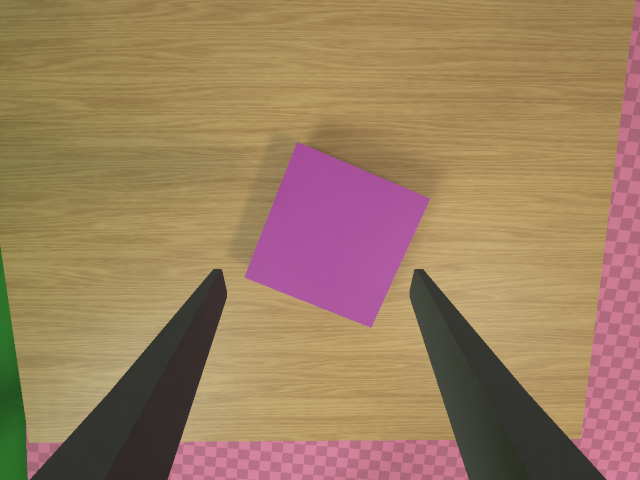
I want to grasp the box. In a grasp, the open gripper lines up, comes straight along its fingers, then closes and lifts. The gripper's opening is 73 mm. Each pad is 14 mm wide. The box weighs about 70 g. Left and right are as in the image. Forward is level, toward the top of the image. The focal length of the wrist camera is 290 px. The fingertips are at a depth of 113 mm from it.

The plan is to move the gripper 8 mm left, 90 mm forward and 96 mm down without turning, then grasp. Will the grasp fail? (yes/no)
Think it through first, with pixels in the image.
Open fingertips: (252, 114) and (359, 114)
Their height above the table: 24 mm
Way in: clear.
Between the pads: nothing. They close 9 mm to the side of it.
Answer: yes
